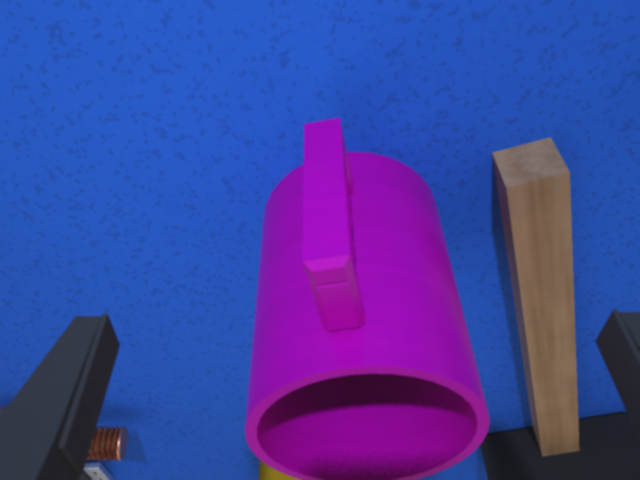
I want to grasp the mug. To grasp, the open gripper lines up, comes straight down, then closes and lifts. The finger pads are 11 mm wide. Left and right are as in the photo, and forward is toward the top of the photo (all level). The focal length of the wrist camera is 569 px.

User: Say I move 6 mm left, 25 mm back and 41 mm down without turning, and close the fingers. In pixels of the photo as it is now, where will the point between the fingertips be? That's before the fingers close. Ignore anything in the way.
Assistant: (326, 269)

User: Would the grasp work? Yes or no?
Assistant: Yes

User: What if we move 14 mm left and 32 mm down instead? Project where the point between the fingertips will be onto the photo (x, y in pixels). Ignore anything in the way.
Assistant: (297, 225)
